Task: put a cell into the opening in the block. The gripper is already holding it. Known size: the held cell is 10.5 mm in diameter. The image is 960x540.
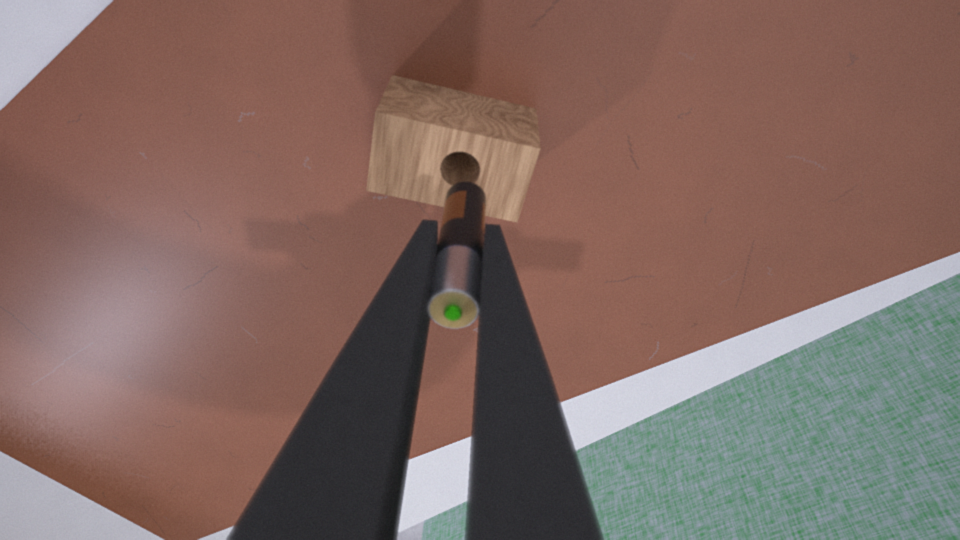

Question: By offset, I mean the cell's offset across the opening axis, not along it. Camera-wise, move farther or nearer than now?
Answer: Farther

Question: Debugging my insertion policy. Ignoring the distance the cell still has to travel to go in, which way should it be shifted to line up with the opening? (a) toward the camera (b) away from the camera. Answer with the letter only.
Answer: b

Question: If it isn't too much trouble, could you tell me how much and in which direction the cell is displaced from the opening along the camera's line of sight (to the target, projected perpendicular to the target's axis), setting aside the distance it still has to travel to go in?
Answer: 3.8 mm toward the camera

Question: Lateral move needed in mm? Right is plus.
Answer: -2.6 mm

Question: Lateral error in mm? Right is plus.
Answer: 2.6 mm

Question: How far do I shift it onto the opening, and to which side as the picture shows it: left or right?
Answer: 2.6 mm to the left
